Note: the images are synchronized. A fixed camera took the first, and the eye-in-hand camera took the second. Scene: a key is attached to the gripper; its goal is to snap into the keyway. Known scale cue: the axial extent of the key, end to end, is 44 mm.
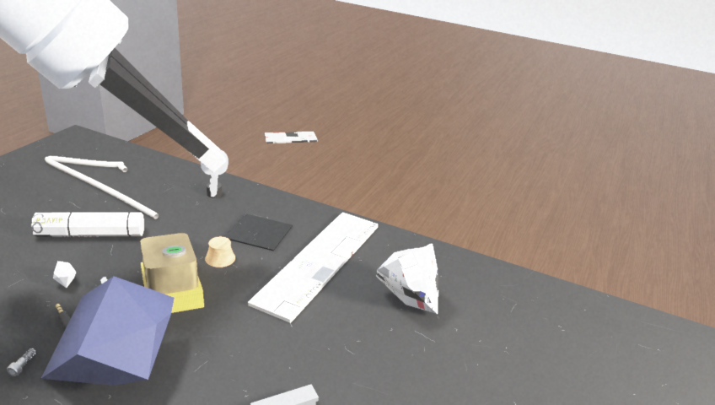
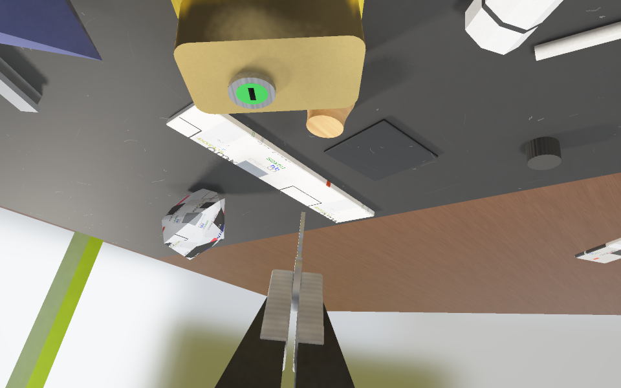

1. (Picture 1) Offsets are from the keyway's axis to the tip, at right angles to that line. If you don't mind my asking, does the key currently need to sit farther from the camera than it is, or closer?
closer

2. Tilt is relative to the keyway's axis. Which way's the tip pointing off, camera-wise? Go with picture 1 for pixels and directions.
Away from the camera.

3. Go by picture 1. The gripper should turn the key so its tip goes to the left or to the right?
So the tip goes to the right.

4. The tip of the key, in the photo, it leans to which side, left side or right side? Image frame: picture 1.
left

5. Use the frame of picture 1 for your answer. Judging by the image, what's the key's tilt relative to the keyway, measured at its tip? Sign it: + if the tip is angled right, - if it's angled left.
-7°

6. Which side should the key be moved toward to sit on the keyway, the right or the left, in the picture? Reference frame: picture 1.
left

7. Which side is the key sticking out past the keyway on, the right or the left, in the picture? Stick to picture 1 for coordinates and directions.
right
